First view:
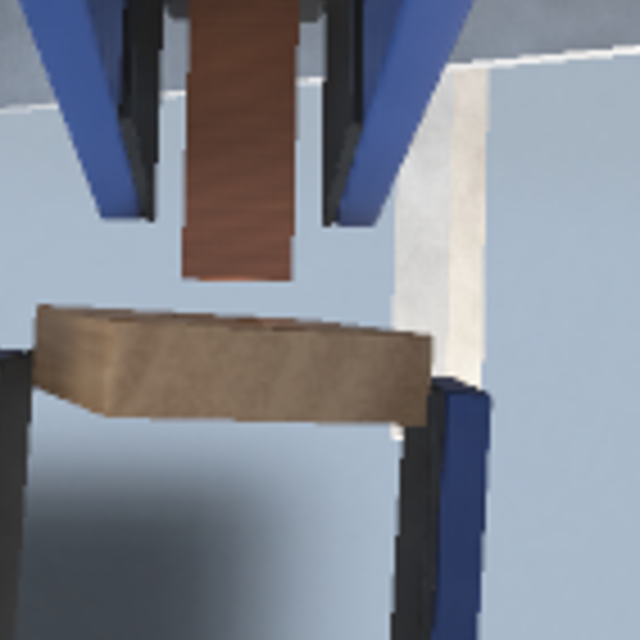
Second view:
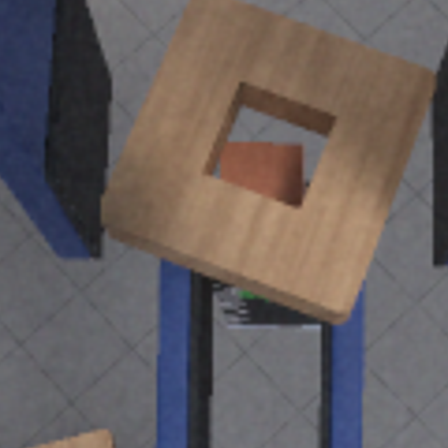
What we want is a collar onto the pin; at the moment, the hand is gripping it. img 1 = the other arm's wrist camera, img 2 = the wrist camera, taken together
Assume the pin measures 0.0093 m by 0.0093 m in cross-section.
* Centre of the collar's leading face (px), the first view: [224, 318]
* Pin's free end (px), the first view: [237, 280]
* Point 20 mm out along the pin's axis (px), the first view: [230, 515]
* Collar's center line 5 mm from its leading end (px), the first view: [220, 376]
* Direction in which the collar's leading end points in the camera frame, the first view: [0.06, -1.00, 0.05]
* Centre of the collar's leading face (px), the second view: [269, 166]
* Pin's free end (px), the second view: [260, 182]
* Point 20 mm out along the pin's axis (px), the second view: [252, 125]
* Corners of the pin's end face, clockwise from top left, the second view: [220, 142], [303, 143], [302, 223], [218, 222]
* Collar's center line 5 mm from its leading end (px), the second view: [269, 151]
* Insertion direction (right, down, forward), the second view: [0.04, 0.24, 0.97]
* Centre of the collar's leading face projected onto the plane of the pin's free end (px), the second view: [270, 174]
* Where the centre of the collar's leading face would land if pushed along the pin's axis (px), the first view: [225, 280]
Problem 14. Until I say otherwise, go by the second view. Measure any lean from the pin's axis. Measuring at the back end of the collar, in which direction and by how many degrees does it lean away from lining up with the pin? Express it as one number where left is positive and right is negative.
-2°
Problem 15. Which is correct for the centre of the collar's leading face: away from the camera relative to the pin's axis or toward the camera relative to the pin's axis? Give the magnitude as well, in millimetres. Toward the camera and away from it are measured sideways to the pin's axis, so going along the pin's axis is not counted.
Away, 0.8 mm
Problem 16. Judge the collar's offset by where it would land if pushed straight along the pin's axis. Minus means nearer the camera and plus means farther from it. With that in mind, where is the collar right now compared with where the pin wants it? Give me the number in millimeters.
+0.8 mm
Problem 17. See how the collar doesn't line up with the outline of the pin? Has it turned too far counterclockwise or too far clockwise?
clockwise
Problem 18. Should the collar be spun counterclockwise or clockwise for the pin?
Counterclockwise
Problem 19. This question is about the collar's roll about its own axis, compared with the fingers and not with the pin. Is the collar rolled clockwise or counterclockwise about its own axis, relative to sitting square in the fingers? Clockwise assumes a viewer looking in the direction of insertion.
Clockwise
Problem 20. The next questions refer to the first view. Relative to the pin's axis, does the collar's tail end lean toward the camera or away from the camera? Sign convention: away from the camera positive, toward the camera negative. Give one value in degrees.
1
